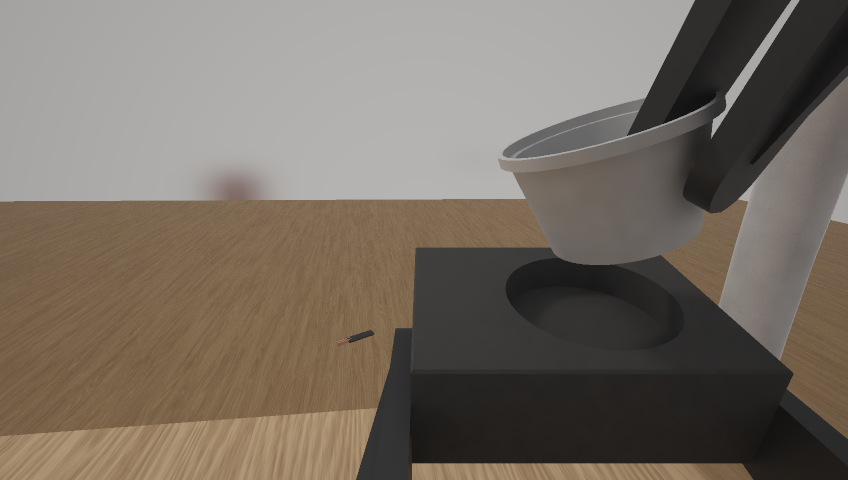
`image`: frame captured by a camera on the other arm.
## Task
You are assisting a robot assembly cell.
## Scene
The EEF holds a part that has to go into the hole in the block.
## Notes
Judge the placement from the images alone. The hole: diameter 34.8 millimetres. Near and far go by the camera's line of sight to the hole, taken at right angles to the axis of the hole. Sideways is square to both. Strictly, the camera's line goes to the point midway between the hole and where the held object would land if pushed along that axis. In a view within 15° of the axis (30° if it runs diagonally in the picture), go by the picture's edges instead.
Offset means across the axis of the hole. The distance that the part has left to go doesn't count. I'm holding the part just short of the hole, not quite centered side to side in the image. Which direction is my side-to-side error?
Rightward.

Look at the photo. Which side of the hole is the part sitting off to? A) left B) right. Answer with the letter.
B

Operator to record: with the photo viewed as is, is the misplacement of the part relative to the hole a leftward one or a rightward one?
Rightward

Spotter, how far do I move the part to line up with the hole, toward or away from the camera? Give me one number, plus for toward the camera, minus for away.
-2.2 mm

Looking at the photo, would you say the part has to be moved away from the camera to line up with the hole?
Yes

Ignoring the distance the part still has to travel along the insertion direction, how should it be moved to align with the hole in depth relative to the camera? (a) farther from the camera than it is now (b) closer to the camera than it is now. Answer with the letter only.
a

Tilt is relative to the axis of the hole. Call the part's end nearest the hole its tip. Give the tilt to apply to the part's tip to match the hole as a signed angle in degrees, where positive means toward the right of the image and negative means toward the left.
-20.1°
